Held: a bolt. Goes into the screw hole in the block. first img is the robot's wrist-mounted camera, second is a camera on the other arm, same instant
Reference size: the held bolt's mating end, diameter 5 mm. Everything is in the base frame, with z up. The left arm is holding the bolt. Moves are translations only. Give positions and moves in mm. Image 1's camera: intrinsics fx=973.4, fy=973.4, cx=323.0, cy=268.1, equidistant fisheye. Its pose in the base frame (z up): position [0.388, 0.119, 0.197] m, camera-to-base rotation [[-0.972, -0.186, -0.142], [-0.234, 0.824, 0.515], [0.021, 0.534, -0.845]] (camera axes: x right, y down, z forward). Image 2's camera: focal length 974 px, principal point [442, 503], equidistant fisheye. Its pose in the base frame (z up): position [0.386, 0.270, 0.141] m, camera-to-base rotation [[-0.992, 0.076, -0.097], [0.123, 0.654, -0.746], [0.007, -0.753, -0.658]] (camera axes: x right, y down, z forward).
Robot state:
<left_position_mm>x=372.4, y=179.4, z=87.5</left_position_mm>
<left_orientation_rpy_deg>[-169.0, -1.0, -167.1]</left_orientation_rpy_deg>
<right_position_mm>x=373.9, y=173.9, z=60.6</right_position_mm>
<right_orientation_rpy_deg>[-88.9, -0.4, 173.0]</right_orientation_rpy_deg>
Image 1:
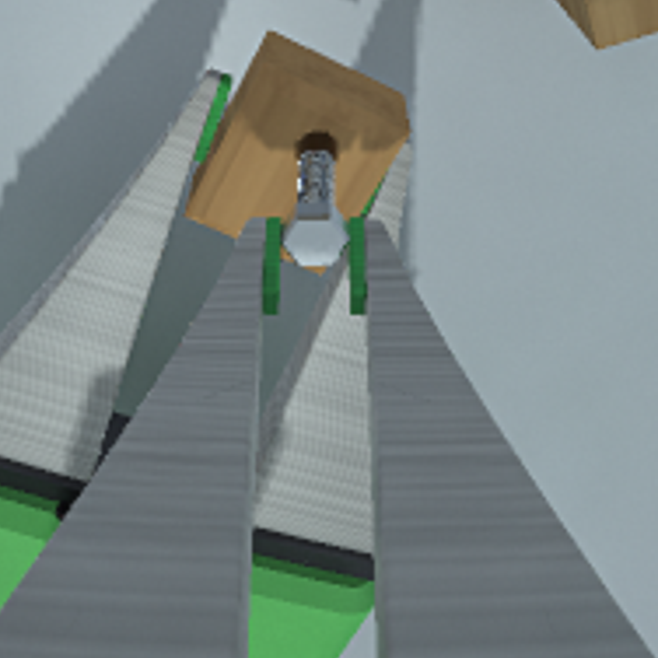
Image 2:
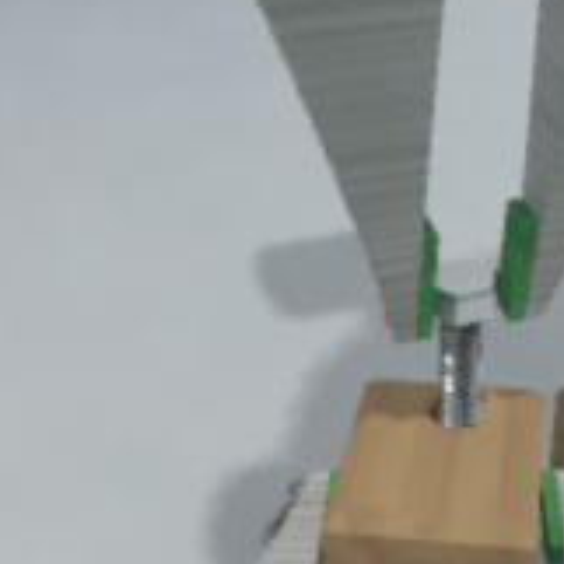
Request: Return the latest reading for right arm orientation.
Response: [-88.9, -0.4, 173.0]
